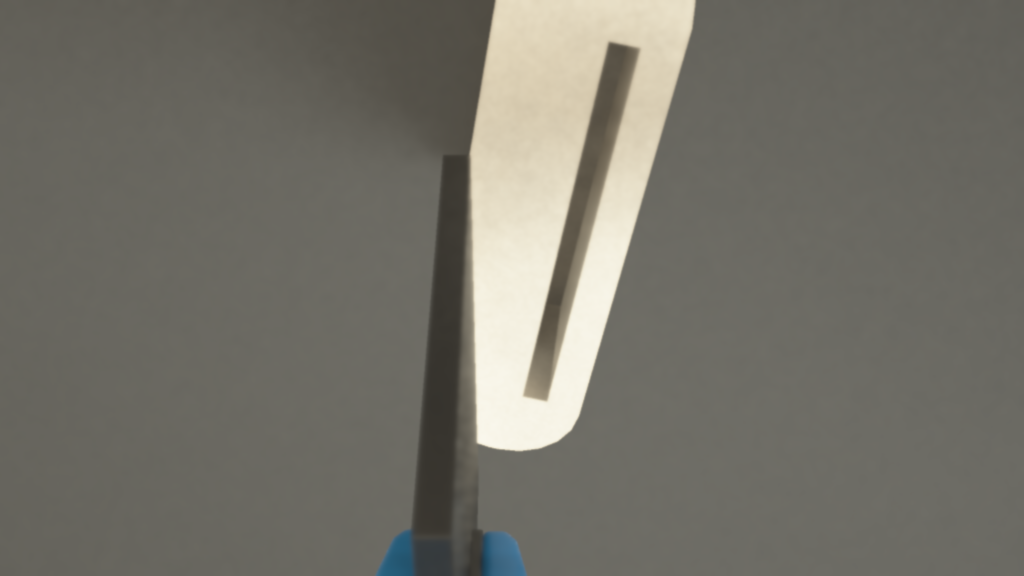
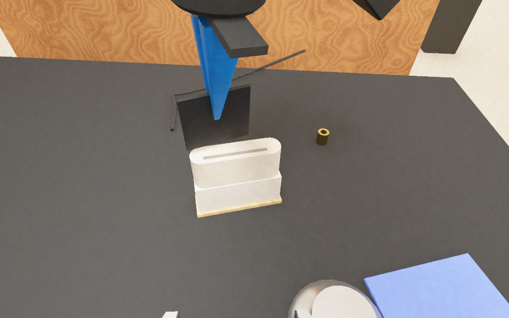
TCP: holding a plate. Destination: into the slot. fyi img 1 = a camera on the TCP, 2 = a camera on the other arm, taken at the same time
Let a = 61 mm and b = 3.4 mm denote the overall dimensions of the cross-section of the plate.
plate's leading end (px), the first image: [463, 337]
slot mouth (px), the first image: [574, 243]
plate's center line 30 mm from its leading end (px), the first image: [455, 503]
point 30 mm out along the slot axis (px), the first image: [554, 394]
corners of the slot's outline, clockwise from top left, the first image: [608, 41], [640, 47], [547, 401], [522, 396]
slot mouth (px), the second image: [235, 153]
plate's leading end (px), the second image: [218, 141]
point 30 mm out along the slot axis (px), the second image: [234, 128]
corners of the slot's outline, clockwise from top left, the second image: [203, 156], [266, 147], [267, 150], [203, 159]
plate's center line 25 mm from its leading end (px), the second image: [216, 122]
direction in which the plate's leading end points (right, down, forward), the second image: [-0.04, 0.63, 0.78]
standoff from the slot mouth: 7.2 mm
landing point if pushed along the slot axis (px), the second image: [218, 147]
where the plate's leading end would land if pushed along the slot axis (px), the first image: [470, 305]

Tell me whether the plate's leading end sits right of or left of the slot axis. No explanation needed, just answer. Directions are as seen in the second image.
left

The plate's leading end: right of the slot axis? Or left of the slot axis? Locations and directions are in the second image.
left

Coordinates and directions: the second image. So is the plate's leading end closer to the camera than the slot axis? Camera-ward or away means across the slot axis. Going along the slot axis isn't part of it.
no

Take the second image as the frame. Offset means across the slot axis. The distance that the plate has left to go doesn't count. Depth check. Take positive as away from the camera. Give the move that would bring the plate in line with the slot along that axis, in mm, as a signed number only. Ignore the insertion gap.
-10.9

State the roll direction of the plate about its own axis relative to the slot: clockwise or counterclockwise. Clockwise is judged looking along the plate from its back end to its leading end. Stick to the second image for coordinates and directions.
counterclockwise

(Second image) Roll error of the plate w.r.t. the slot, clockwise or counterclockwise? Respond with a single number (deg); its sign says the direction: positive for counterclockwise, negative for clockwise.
9.3

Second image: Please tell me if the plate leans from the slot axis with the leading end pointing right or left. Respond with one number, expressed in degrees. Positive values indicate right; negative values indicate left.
-1.1

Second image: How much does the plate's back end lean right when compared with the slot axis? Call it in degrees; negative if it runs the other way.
1.1

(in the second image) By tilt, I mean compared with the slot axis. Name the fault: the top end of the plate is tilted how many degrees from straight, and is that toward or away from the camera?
7.1 degrees toward the camera
